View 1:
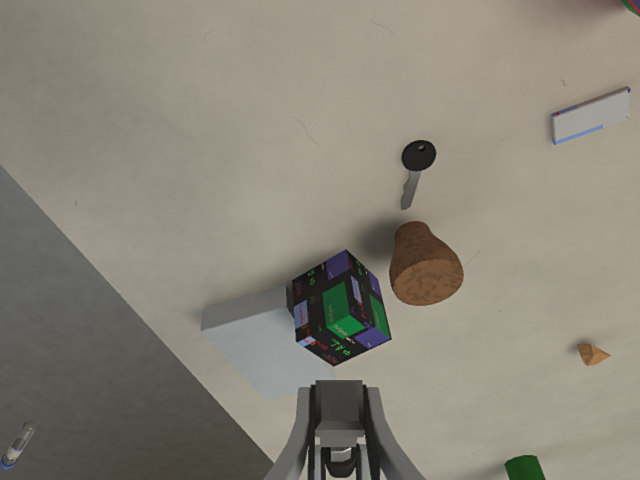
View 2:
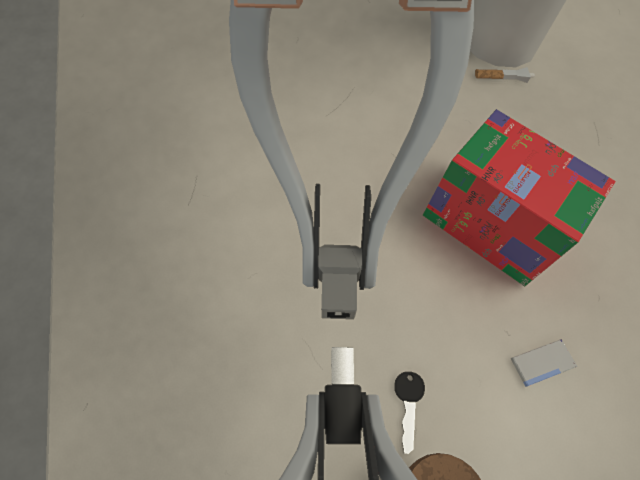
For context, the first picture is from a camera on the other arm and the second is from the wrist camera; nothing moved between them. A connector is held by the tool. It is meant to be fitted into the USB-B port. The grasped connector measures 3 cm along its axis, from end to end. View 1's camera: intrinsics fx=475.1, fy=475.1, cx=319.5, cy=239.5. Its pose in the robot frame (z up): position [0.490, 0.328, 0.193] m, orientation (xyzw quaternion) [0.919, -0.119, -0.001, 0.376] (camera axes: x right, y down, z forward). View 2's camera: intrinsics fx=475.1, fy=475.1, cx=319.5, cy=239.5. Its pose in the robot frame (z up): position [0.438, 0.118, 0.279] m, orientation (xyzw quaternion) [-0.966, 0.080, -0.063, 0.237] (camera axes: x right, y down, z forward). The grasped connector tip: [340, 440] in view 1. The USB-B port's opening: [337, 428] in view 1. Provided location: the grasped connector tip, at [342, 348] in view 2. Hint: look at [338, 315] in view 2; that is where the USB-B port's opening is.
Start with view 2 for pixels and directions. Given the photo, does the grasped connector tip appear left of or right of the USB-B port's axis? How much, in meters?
0.0015 m right
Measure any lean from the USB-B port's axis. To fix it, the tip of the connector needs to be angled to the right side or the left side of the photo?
It needs to be angled to the right side.
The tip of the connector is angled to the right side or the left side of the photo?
It is angled to the left side.
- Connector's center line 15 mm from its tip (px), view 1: [340, 452]
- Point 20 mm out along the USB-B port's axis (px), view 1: [336, 446]
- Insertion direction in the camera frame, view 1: [0.00, -0.64, -0.77]
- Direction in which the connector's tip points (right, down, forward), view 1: [-0.03, -0.64, -0.76]
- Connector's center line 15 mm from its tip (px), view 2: [342, 395]
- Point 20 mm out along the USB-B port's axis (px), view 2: [337, 374]
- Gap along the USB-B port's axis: 0.0116 m
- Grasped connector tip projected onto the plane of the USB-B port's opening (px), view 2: [342, 314]
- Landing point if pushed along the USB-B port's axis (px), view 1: [341, 429]
